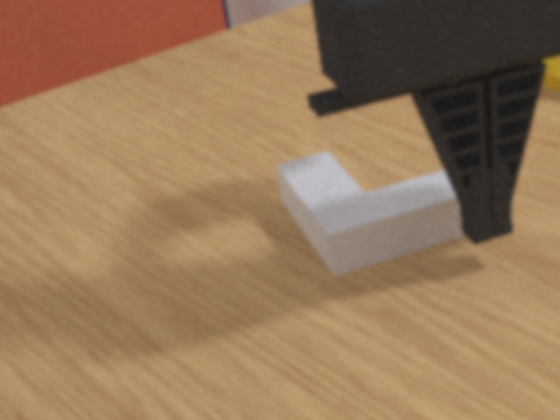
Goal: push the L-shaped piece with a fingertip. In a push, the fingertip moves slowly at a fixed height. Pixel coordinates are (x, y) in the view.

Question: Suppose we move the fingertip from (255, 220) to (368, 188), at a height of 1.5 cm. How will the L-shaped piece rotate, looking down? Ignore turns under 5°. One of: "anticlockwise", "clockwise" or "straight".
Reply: clockwise
